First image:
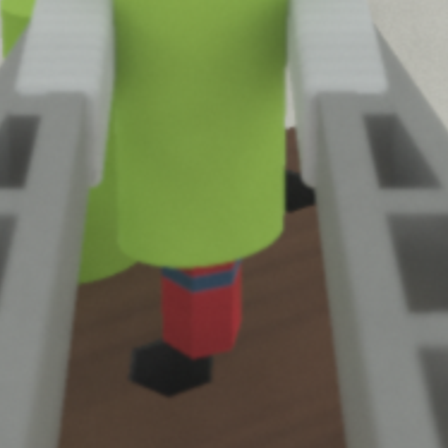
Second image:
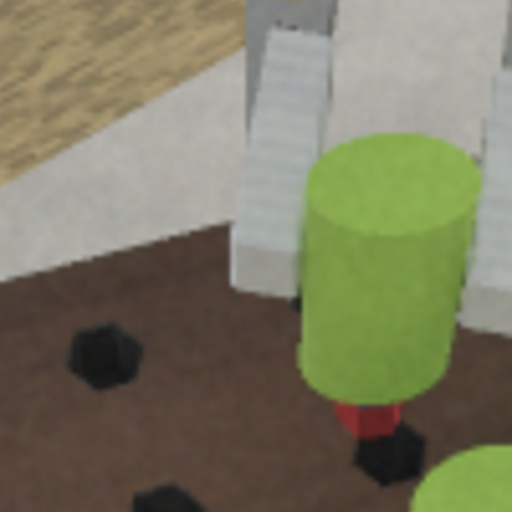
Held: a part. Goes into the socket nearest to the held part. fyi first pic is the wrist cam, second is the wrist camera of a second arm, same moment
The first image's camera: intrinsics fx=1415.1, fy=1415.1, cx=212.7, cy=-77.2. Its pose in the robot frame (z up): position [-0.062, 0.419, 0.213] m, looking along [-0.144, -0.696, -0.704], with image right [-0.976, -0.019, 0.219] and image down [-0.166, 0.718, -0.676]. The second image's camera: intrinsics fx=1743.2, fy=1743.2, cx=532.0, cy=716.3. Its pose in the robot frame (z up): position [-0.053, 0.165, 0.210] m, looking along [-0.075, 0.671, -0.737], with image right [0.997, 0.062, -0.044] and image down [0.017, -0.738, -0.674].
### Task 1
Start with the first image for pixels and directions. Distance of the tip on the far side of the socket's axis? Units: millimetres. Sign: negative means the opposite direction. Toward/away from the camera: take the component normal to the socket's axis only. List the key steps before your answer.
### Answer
The first image: tip at (201, 333), socket at (171, 365)
The second image: tip at (368, 410), socket at (390, 451)
Let g be the gap along the axis, d the offset away from the first image's camera, and s the offset to the right in the first image
s ≈ 3.4 mm
In the first image it looks 3.3 mm out along the axis: 0.77 g + 0.63 d - 0.01 s = 3.3
In the second image it looks 4.7 mm out along the axis: 0.44 g - 0.9 d - 0.01 s = 4.7
Solving: g = 6.2 mm, d = -2.2 mm
So: -2.2

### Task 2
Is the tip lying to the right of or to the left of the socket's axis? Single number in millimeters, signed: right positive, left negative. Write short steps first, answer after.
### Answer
Tip at (201, 333), socket at (171, 365)
Gap along the axis ≈ 6.1 mm
Pushed straight in, it lands at (201, 378)
Its miss has a component of 30.5 px right
Scale that way ≈ 8.88 px/mm
Offset = 30.5 / 8.88 = 3.4 mm
So: +3.4

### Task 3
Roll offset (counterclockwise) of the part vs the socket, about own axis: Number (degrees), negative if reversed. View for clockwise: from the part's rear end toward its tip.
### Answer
-11
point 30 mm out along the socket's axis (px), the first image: (168, 134)
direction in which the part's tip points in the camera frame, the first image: [0.00, 0.93, 0.38]
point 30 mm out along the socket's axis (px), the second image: (407, 336)
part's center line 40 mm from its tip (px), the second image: (388, 236)
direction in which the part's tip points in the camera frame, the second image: [-0.14, 0.30, 0.94]
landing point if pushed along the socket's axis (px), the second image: (366, 432)
